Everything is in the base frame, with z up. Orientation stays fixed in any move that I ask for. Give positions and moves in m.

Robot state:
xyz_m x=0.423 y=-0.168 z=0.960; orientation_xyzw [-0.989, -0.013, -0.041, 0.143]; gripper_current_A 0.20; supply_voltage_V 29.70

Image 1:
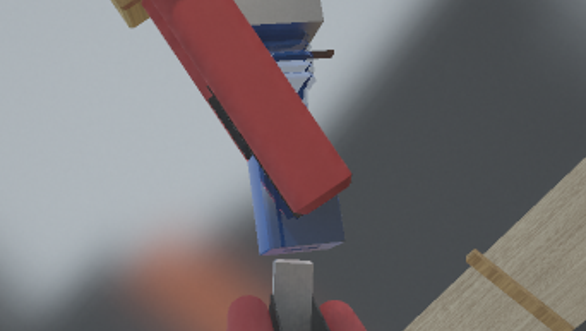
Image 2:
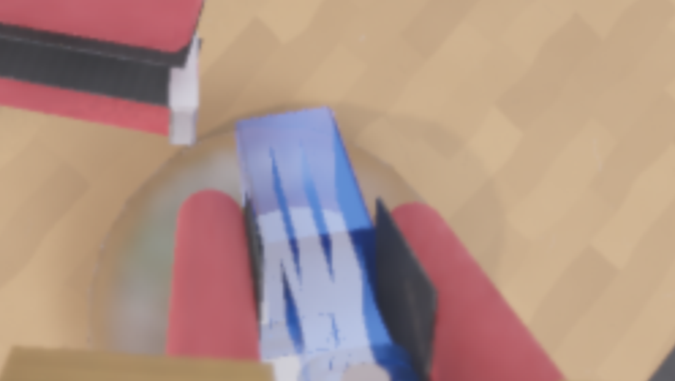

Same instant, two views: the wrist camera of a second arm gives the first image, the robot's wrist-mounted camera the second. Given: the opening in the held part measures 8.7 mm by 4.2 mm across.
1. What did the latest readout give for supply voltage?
29.70 V
